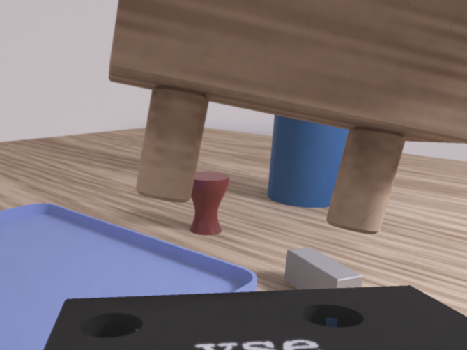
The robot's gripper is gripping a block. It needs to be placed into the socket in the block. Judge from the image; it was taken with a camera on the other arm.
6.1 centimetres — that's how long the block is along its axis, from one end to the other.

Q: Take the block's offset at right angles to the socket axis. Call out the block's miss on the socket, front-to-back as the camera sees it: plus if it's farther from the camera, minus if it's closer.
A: +12 mm

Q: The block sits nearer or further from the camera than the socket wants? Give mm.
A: Further, 12 mm.

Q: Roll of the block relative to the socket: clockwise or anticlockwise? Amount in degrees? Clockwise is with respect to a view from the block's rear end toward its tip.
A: 3.8 deg anticlockwise

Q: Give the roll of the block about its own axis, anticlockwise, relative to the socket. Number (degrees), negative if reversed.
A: 3.8

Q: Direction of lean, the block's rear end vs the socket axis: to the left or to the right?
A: right

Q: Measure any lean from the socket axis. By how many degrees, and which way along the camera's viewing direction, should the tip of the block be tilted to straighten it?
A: 2.6° away from the camera

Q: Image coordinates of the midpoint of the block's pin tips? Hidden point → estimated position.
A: (260, 213)

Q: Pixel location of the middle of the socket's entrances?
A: (222, 319)

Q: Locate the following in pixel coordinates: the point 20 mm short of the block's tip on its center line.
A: (289, 83)

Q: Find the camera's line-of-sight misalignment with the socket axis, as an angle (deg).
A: 67.8

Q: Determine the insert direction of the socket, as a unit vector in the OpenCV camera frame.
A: [0.02, 0.97, 0.23]

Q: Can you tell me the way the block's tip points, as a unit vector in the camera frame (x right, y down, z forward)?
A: [-0.18, 0.96, 0.22]

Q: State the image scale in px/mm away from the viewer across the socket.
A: 2.7

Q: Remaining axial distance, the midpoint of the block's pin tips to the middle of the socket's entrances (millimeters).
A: 13 mm

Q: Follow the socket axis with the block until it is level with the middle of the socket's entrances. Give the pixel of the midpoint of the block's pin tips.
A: (258, 294)

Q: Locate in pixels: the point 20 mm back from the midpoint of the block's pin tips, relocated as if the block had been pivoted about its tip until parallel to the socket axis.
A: (264, 80)
